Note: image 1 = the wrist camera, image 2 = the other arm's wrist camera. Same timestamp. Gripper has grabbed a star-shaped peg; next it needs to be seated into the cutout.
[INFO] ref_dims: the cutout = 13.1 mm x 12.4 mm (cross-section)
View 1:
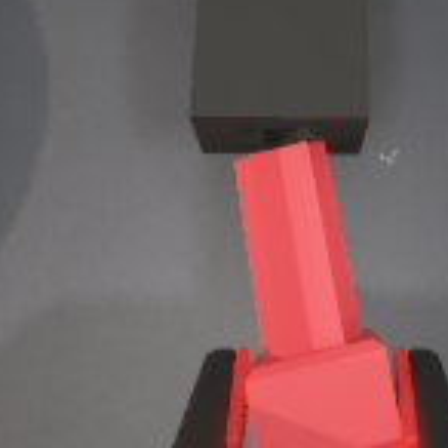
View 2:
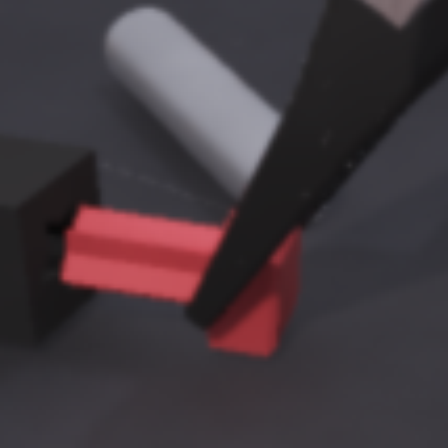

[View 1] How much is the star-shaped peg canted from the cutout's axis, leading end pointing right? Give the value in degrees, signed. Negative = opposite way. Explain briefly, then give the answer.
Leading end at [278, 150]
30 mm back along its center line: [326, 424]
If it were straight, that would be at [272, 434]
The difference has a component of 54.6 px right
At about 8.67 px/mm, that's 54.6 / 8.67 = 6.3 mm
Its back end leans asin(6.3 / 30) = 12° that way, so its leading end points left
=> -12

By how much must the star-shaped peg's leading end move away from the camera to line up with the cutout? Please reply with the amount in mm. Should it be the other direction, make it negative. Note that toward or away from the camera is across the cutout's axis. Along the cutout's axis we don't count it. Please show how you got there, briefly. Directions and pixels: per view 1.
View 1: leading end at [278, 150], cutout at [280, 137]
View 2: leading end at [74, 249], cutout at [65, 246]
Let g be the gap along the axis, d the offset away from view 1's camera, and s the offset to the right in view 1
s ≈ -0.2 mm
In view 1 it looks 1.6 mm out along the axis: 0.98 g + 0.19 d = 1.6
In view 2 it looks 0.2 mm across the axis (down is positive): 0.87 d - 0.49 s = 0.2
Solving: g = 1.6 mm, d = 0.1 mm
=> -0.1

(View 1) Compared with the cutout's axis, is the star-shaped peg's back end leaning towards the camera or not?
no
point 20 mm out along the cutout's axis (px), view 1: [276, 314]
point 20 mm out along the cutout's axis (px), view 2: [185, 265]
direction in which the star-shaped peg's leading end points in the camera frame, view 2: [-0.99, -0.16, 0.02]
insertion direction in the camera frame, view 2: [-0.95, -0.15, 0.26]
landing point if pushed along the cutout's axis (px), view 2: [65, 247]
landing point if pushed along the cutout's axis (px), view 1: [279, 137]
